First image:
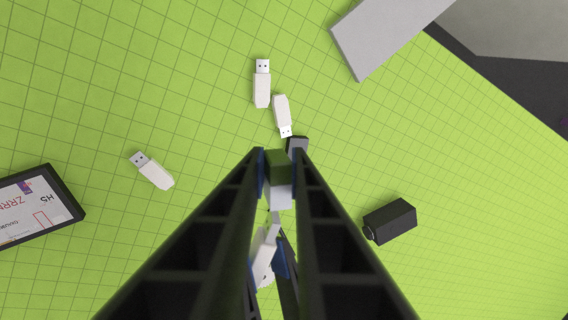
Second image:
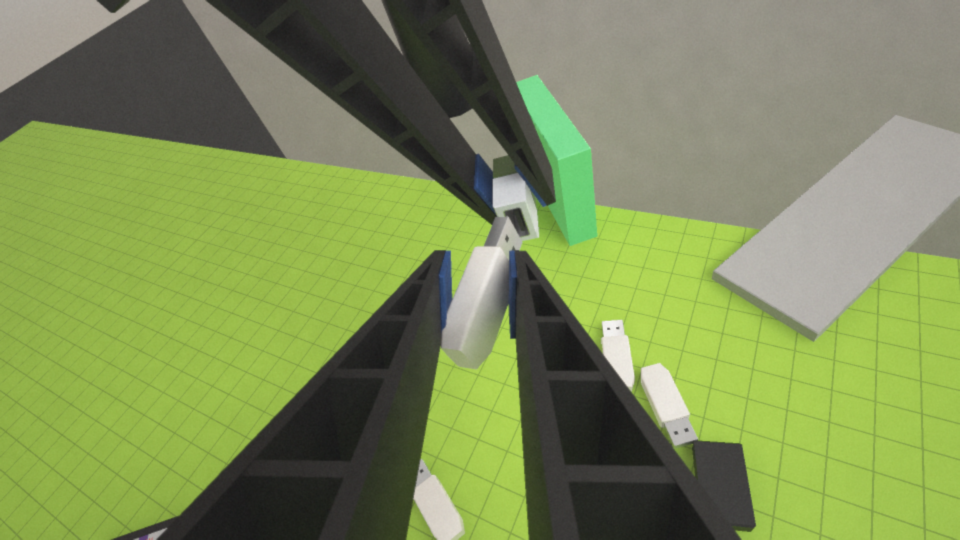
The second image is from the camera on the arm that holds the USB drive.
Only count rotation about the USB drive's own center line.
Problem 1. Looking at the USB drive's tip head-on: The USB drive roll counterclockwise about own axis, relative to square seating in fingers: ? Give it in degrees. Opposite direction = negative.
-24
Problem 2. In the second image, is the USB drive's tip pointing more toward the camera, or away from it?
away
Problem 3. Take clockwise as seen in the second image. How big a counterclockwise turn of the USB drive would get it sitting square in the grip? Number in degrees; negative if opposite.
-24
